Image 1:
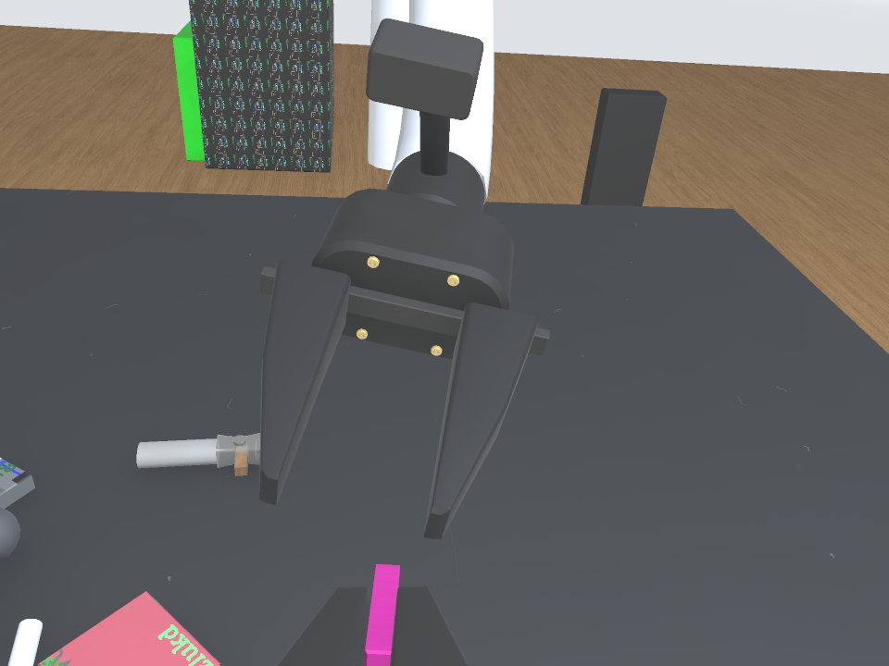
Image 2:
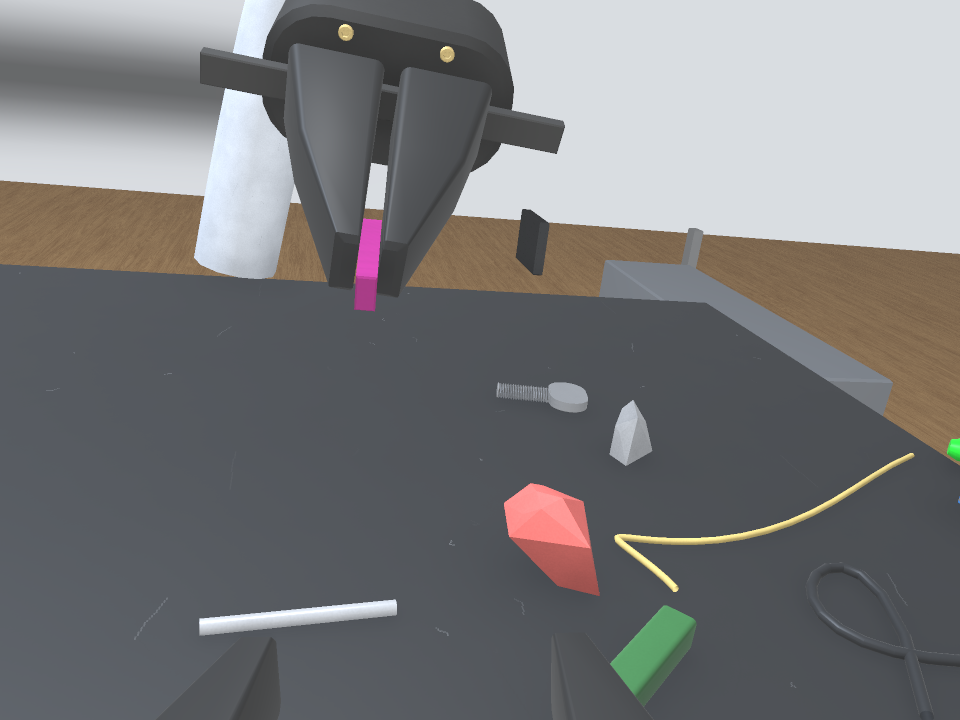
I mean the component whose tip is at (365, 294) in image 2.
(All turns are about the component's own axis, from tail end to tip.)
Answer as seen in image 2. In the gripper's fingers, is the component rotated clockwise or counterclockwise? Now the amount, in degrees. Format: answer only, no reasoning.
Counterclockwise, 5°
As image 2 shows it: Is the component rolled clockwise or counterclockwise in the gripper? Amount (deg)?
Counterclockwise, 5°
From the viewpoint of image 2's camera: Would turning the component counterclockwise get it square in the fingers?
No
